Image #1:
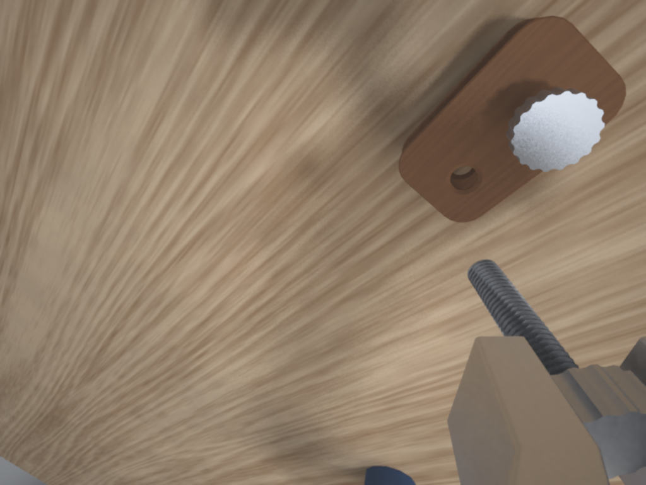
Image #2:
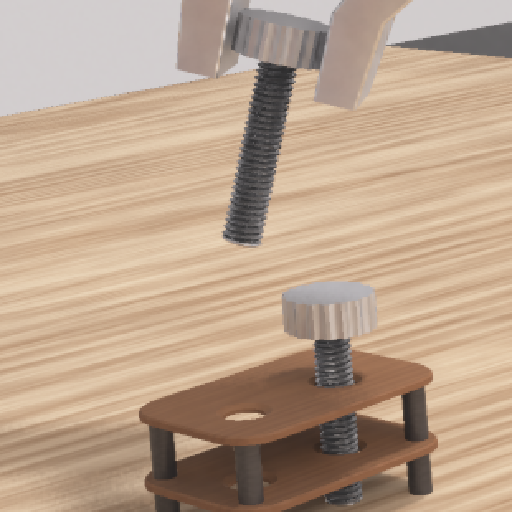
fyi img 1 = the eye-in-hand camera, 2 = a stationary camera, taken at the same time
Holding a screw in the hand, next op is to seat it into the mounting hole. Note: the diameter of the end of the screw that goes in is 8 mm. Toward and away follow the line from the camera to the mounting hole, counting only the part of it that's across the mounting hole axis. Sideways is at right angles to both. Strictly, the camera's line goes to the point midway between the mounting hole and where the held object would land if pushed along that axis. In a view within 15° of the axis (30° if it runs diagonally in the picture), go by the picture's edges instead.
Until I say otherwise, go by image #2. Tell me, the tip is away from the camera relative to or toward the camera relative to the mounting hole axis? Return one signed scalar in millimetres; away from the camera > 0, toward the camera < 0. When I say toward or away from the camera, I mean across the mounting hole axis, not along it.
-11
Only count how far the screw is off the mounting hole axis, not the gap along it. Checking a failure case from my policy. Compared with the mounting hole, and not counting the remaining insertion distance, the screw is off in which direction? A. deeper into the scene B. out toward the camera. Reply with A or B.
B
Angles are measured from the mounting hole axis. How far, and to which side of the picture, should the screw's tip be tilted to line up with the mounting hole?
16° to the right
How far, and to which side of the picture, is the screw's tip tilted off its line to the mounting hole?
16° to the left
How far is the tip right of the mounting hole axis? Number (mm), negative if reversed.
+2
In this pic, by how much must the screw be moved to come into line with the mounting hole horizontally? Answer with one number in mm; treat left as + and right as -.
+2 mm
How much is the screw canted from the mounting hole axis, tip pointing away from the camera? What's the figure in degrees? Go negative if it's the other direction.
+1
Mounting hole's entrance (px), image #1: [463, 179]
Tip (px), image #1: [482, 271]
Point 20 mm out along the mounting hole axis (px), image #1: [469, 205]
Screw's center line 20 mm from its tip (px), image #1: [522, 328]
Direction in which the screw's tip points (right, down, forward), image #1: [0.00, -0.52, 0.86]
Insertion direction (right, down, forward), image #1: [0.27, -0.52, 0.81]
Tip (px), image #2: [241, 241]
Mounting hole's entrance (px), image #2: [244, 411]
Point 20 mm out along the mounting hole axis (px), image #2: [236, 312]
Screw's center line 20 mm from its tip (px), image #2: [262, 141]
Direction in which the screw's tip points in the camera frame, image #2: [-0.19, 0.97, 0.12]
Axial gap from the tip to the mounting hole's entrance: 37 mm
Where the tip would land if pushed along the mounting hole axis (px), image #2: [256, 427]
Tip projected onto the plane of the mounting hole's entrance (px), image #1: [469, 208]
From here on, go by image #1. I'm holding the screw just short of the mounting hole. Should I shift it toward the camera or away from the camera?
I should shift it toward the camera.
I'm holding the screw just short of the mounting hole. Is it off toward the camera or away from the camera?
It's off away from the camera.
